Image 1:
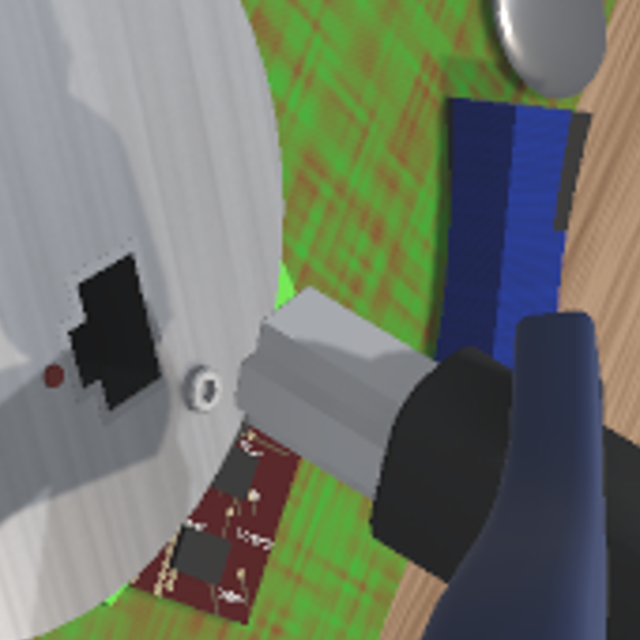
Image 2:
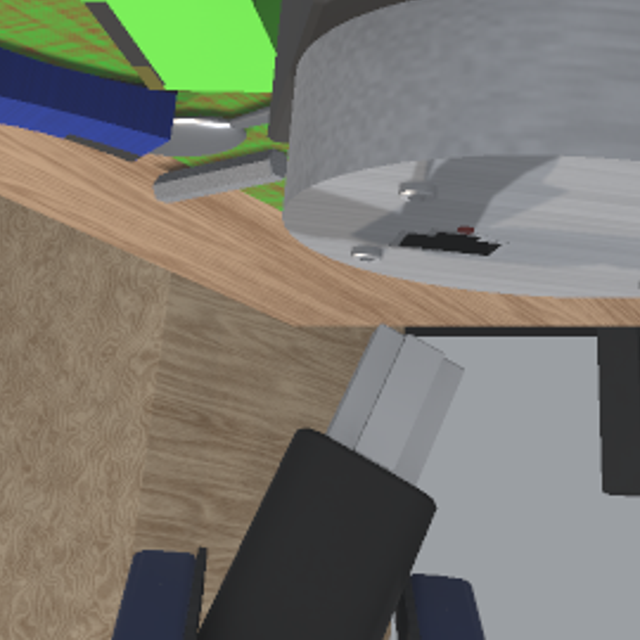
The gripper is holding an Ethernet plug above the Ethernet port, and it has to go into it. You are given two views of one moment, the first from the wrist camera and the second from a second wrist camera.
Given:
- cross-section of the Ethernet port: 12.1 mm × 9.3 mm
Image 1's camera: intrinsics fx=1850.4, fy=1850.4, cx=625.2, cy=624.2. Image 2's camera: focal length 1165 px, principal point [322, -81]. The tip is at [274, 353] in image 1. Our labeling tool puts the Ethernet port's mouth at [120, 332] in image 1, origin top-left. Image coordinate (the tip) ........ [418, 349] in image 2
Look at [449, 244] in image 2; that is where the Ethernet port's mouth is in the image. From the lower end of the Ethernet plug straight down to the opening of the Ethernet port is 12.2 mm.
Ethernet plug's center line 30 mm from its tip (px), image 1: [564, 530]
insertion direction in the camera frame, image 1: [-0.88, -0.23, 0.42]
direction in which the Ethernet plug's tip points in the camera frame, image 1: [-0.84, -0.52, 0.16]
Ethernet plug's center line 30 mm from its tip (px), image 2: [308, 593]
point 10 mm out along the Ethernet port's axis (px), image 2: [446, 326]
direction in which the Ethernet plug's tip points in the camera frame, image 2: [0.46, -0.76, 0.47]
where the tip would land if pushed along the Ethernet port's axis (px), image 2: [422, 251]
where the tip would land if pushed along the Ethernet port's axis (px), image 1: [166, 330]
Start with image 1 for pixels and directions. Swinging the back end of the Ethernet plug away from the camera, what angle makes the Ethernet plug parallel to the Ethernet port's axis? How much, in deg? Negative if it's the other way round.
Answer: -14
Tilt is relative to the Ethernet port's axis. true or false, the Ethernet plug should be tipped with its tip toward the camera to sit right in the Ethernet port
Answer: false
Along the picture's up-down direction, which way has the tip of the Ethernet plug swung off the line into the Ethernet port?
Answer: Upward
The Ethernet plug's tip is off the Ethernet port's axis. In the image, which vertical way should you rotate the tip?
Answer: Down
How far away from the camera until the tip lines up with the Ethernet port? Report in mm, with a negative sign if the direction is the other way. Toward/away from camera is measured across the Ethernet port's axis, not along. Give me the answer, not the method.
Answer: -5.7
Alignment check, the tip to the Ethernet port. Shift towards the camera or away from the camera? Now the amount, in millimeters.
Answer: towards, 5.7 mm
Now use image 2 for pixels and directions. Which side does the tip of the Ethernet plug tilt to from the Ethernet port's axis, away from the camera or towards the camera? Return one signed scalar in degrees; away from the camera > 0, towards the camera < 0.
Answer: 4
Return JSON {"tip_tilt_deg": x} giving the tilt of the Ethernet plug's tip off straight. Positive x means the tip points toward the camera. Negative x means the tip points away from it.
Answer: {"tip_tilt_deg": -4}
